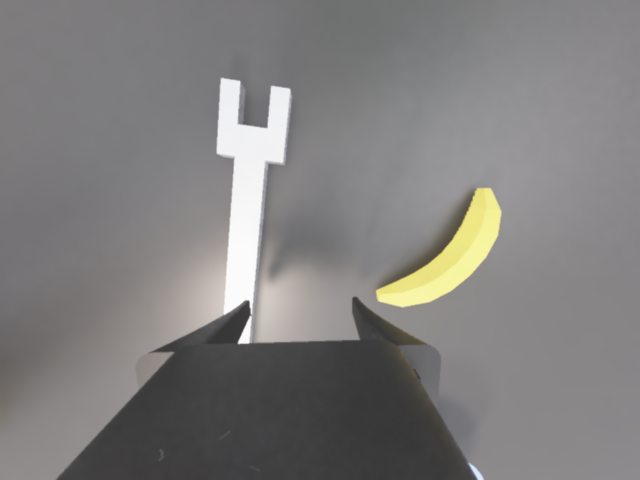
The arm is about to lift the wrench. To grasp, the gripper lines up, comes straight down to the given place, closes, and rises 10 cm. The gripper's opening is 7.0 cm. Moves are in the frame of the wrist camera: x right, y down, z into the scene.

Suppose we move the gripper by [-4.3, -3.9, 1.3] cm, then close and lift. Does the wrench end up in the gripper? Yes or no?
Yes
